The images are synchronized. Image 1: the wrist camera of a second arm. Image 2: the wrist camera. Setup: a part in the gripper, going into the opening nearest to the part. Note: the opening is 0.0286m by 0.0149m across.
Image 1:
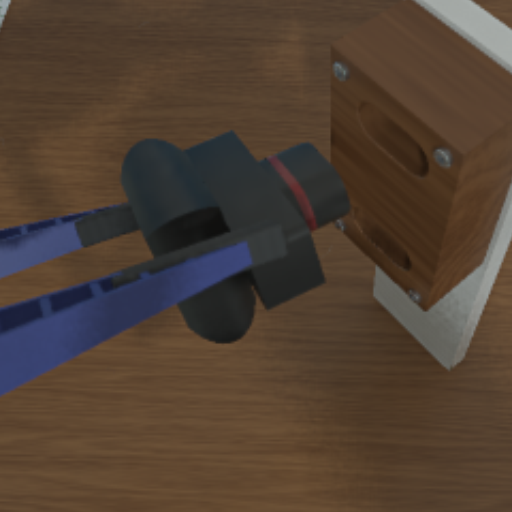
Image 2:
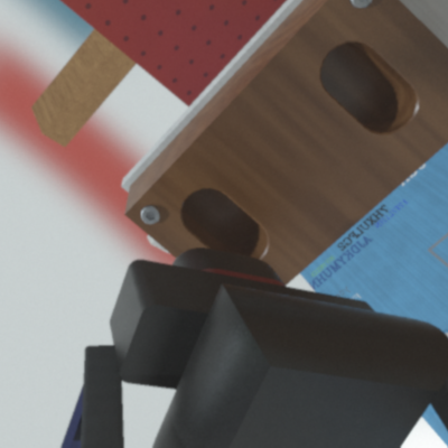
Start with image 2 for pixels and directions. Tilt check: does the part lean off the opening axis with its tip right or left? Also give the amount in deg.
left, 9 deg

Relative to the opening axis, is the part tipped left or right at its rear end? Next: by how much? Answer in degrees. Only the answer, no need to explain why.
right, 9 deg

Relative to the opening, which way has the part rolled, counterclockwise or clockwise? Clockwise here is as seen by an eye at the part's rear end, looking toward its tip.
counterclockwise

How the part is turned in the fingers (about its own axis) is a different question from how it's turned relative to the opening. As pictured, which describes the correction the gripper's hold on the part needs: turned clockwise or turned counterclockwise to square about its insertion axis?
It needs to be turned counterclockwise.

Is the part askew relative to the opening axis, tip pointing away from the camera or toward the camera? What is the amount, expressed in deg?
toward, 11 deg

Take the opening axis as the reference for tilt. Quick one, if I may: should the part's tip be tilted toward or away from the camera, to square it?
Away

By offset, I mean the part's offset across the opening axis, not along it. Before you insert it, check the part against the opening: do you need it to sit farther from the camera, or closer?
Closer

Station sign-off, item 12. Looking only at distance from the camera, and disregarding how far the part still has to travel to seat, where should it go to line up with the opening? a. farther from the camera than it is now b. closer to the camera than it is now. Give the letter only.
b

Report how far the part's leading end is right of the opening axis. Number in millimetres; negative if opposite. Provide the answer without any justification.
-5

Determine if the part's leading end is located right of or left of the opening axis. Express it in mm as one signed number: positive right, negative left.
-5
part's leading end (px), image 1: (327, 176)
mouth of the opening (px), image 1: (391, 139)
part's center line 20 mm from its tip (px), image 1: (258, 207)
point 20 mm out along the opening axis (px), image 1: (338, 177)
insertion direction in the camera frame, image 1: [0.74, -0.56, 0.37]
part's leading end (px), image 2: (220, 276)
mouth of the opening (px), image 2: (224, 228)
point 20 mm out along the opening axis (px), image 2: (234, 256)
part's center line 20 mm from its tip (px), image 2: (251, 329)
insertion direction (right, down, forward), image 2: [0.10, -0.27, 0.96]
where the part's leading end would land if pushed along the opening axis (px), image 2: (210, 238)
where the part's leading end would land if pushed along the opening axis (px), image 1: (394, 129)

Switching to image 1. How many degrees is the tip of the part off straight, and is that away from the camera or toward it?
9°, toward the camera

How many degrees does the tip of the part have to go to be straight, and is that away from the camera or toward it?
9°, away from the camera

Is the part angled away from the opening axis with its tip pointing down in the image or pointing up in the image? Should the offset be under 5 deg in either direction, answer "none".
down
